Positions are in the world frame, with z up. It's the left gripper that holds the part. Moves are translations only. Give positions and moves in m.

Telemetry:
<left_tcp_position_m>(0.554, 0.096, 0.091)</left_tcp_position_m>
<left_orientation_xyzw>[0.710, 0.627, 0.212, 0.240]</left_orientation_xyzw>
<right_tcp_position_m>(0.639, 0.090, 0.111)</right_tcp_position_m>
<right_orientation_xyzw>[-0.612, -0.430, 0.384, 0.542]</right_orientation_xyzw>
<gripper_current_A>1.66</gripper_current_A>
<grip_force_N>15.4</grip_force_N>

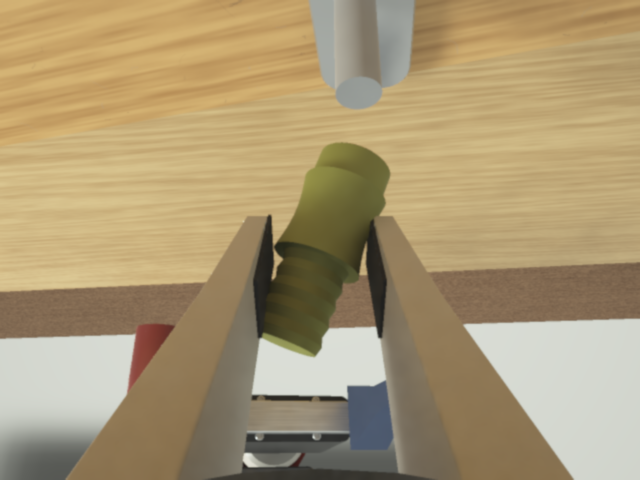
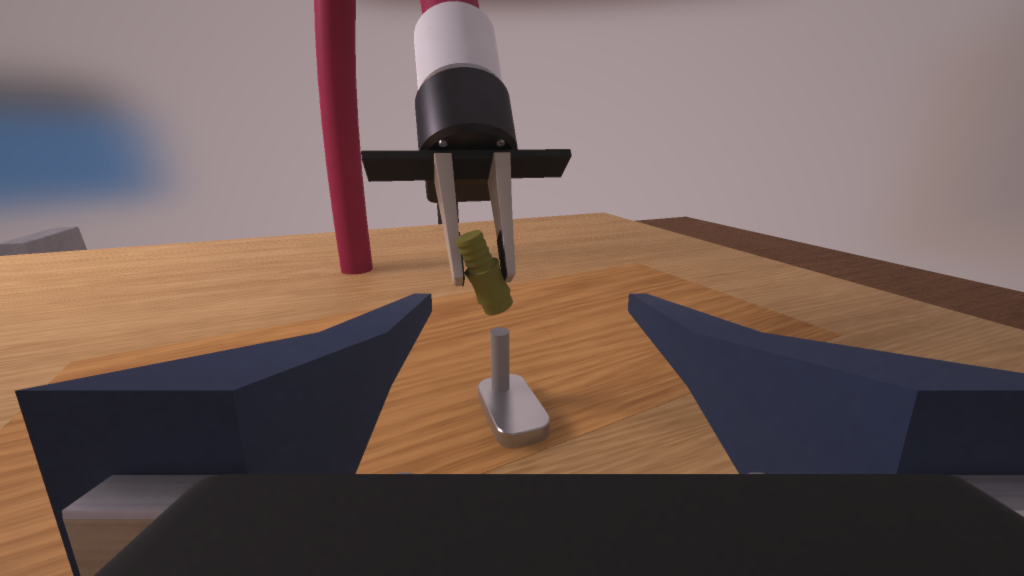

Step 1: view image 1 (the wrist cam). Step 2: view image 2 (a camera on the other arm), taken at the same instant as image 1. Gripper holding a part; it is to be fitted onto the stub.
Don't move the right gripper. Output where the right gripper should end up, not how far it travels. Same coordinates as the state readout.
(0.639, 0.090, 0.111)
